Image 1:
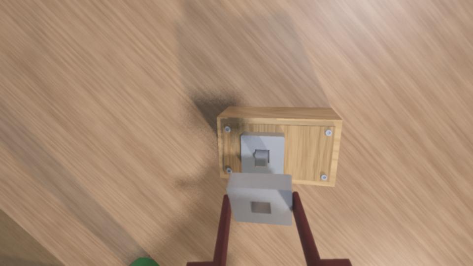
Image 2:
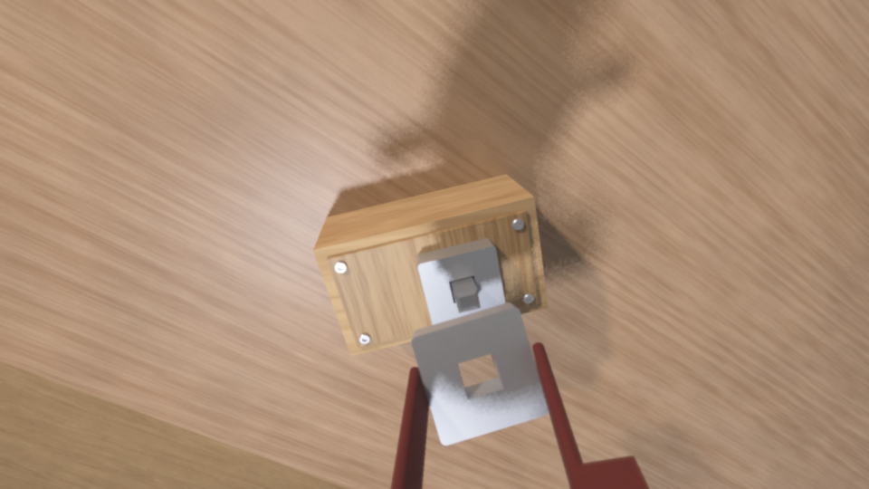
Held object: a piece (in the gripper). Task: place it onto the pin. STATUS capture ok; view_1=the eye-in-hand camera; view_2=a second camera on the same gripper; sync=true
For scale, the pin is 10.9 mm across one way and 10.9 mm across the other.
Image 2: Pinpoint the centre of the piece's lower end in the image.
[476, 366]

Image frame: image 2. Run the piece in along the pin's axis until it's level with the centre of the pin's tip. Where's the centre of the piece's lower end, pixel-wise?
[457, 304]

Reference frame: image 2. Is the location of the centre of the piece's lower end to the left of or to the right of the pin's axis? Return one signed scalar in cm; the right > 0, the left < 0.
-0.54

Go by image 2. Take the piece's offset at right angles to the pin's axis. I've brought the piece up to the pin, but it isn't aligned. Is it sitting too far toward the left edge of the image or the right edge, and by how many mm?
The left edge, 5.4 mm

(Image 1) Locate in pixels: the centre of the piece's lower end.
[262, 192]

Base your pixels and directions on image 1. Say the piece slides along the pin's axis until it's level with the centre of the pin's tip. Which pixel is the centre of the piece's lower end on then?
[267, 163]

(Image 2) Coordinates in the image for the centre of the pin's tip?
[468, 302]

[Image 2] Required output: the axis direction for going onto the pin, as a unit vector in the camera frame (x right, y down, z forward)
[-0.11, -0.37, 0.92]

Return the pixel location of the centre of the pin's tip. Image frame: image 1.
[260, 162]

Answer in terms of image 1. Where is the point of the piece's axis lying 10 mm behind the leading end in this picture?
[260, 204]

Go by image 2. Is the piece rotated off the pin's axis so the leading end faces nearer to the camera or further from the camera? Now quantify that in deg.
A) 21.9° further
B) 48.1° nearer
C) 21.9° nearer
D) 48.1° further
A

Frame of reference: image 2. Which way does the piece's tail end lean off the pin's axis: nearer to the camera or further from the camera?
Nearer

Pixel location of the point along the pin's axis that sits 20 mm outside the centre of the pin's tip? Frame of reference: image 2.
[477, 326]

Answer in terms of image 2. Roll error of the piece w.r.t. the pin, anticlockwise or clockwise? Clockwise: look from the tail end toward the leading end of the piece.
Anticlockwise

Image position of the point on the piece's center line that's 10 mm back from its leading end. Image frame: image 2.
[479, 374]

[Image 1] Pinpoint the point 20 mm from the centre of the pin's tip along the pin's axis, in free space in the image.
[258, 173]

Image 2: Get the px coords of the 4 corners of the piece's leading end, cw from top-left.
[411, 331], [511, 301], [541, 400], [441, 431]
